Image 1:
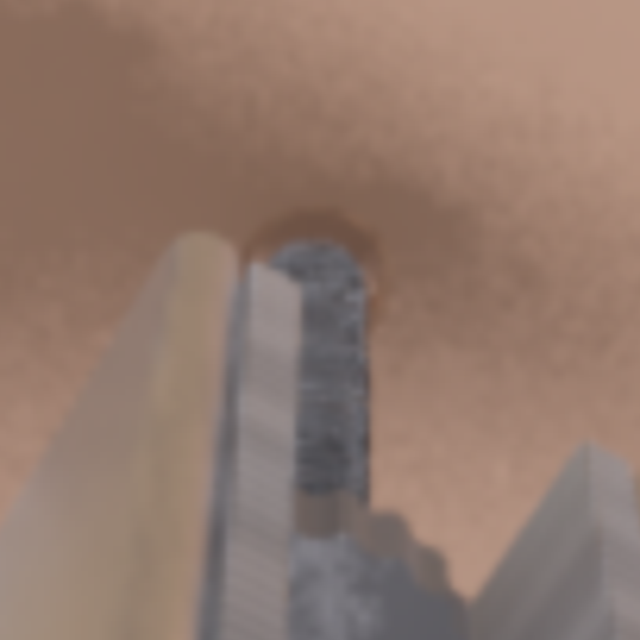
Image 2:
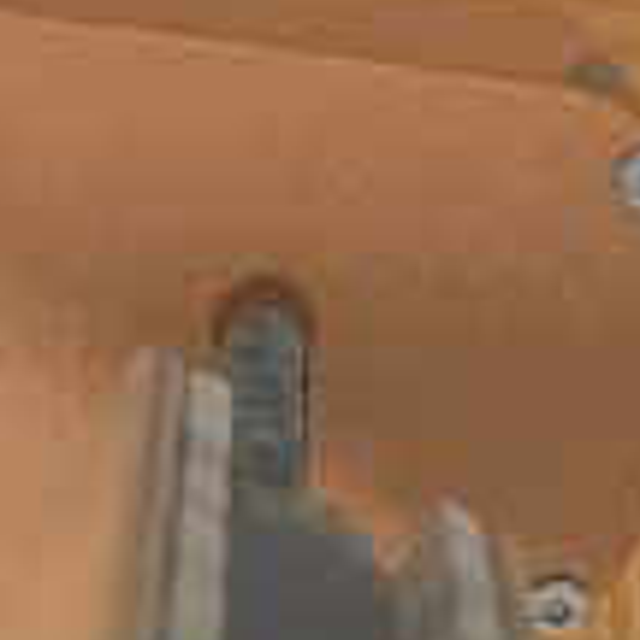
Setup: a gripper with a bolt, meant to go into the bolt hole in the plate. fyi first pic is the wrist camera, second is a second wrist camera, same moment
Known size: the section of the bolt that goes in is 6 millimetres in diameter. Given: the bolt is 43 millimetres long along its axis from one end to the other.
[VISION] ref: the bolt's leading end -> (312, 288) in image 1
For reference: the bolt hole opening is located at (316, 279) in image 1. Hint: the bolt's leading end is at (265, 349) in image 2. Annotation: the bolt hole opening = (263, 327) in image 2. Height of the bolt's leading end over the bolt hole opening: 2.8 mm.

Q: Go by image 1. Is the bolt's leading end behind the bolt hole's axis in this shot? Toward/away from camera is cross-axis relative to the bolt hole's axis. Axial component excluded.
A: No
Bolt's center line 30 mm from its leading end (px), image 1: (303, 539)
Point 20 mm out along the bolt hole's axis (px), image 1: (310, 432)
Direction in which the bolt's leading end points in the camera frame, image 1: [0.06, -0.38, 0.92]
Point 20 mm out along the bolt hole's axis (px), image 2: (261, 435)
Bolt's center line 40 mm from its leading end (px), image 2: (260, 607)
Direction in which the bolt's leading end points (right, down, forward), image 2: [0.06, -0.37, 0.93]
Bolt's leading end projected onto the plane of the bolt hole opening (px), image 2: (265, 335)
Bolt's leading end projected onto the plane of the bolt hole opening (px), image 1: (313, 269)
